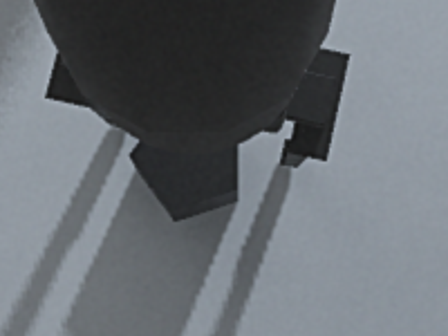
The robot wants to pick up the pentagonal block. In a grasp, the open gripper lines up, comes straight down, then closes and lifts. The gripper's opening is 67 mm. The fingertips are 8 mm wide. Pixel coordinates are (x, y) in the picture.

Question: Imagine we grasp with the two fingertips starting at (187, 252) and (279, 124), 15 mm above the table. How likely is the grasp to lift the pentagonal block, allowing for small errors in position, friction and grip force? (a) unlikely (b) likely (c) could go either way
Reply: a
